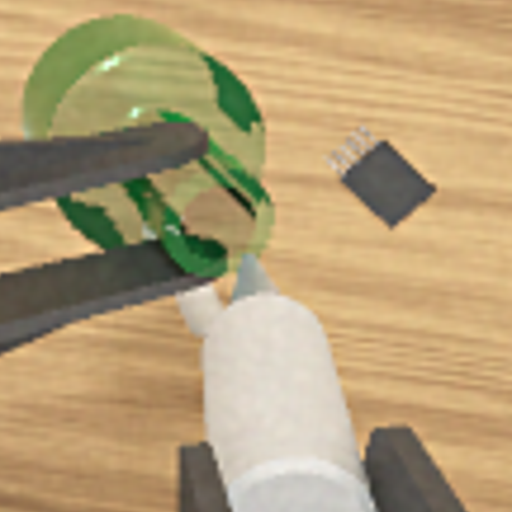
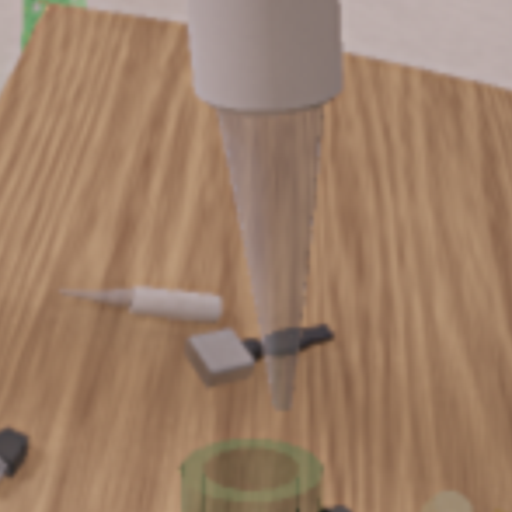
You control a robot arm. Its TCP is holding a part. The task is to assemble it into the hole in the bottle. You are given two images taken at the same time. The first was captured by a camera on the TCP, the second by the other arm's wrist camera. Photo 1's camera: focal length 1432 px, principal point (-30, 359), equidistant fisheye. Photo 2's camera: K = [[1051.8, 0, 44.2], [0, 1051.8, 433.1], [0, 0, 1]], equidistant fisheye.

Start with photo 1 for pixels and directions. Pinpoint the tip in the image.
(248, 260)

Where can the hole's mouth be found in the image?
(218, 223)

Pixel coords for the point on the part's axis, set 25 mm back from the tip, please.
(258, 315)

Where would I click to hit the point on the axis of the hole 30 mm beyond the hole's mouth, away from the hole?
(276, 290)

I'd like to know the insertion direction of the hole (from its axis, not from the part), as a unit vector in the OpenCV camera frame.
[-0.09, -0.38, 0.92]

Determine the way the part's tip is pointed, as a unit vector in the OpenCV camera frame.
[0.13, -0.35, 0.93]

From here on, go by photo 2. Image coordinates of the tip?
(282, 406)

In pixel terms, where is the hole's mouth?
(251, 468)

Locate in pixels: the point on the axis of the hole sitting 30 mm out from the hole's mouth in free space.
(249, 220)

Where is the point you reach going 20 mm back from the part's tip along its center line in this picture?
(277, 256)

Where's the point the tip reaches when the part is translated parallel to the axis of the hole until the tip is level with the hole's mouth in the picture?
(281, 458)

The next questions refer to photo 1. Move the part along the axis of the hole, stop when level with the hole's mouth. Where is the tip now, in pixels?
(236, 245)

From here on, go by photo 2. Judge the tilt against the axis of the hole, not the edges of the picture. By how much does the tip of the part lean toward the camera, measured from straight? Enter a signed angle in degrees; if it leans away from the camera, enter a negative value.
-13°

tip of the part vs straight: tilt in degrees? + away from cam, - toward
+13°

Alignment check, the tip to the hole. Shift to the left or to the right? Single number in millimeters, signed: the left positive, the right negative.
+3.6

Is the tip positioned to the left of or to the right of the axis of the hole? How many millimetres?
3.6 mm right

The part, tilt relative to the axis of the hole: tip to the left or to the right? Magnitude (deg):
2° right

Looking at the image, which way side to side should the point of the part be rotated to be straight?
Left

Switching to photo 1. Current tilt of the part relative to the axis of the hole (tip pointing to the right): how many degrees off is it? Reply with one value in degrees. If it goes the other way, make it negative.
+13

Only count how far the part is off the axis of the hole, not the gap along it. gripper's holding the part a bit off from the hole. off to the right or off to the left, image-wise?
to the right

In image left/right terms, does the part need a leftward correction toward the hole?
Yes
